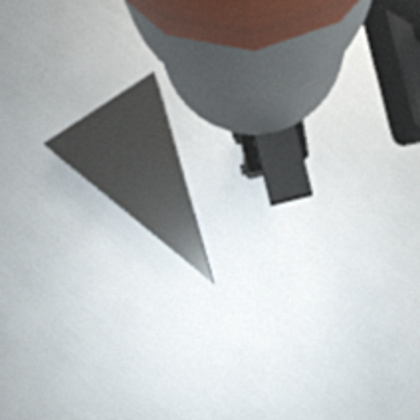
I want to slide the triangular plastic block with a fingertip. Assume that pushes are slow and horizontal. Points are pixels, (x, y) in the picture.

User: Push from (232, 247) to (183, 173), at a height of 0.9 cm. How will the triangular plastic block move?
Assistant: It slides along with almost no turn.
